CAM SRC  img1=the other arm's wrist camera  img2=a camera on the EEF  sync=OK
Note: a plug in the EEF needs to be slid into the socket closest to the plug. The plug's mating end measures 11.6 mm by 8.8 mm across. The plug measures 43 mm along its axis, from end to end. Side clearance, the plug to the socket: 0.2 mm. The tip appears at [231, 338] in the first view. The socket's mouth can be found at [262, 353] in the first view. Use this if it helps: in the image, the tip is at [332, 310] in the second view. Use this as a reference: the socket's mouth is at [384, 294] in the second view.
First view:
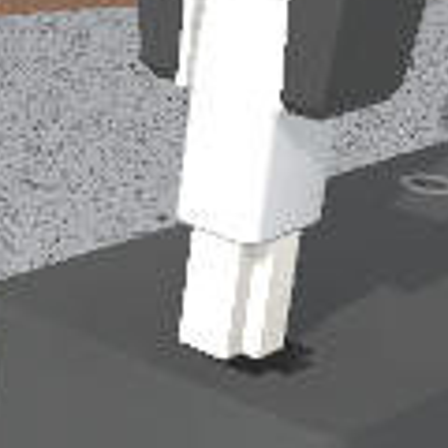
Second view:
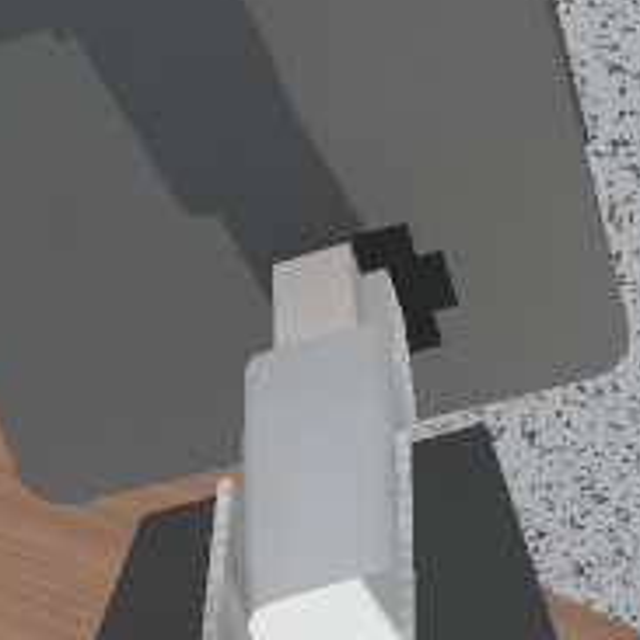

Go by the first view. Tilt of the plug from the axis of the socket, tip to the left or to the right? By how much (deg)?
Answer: left, 1.5°

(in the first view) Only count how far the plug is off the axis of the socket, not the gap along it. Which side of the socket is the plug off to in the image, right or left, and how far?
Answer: Left, 3.7 mm

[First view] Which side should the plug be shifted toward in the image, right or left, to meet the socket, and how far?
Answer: Right, 3.7 mm

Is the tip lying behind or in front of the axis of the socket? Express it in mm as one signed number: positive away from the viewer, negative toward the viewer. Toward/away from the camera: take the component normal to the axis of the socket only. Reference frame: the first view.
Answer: 2.6

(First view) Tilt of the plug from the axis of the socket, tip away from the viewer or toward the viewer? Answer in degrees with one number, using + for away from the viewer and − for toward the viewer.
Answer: 2.0

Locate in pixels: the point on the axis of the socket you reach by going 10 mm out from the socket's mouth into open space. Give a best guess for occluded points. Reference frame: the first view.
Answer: [271, 273]

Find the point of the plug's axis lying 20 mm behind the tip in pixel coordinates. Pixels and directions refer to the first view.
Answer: [253, 180]

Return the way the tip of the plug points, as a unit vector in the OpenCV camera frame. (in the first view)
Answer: [-0.06, 0.93, 0.37]

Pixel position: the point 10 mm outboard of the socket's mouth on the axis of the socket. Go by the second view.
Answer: [386, 360]

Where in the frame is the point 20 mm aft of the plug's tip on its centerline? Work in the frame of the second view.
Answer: [341, 454]

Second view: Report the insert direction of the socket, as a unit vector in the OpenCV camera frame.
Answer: [-0.01, -0.29, 0.96]

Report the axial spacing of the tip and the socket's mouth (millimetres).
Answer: 0.4 mm

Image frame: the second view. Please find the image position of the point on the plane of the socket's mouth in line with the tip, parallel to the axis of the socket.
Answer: [332, 307]

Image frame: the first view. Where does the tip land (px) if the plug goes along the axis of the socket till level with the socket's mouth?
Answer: [231, 341]

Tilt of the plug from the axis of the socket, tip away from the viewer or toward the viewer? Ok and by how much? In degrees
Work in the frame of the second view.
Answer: toward, 0.2°
